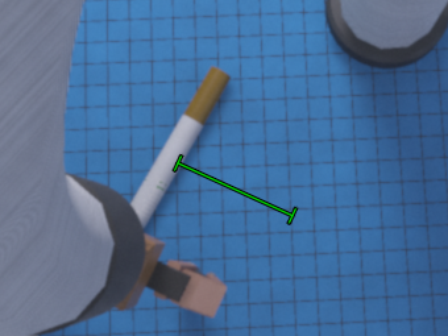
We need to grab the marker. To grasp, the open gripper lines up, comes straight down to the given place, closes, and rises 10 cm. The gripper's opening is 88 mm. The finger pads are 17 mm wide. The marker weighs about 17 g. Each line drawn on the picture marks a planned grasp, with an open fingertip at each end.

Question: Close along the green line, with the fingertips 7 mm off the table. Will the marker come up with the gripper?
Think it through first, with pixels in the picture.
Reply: Open fingertips: (177, 163) and (292, 215)
Way in: a finger hits the marker at (161, 168).
Answer: No.
